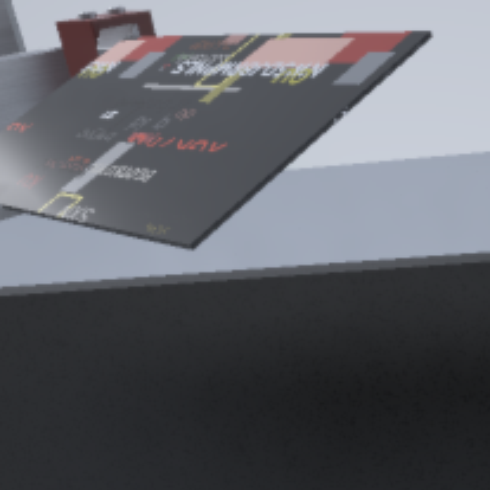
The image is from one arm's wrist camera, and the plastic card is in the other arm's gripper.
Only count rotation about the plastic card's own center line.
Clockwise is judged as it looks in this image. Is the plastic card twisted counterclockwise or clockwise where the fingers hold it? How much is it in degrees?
counterclockwise, 19.0°

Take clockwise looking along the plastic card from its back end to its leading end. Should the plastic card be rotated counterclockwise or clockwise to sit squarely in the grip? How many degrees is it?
counterclockwise, 19.0°

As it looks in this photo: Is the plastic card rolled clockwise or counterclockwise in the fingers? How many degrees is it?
counterclockwise, 19.0°

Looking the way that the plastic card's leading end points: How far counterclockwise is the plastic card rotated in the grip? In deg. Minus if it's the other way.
-19.0
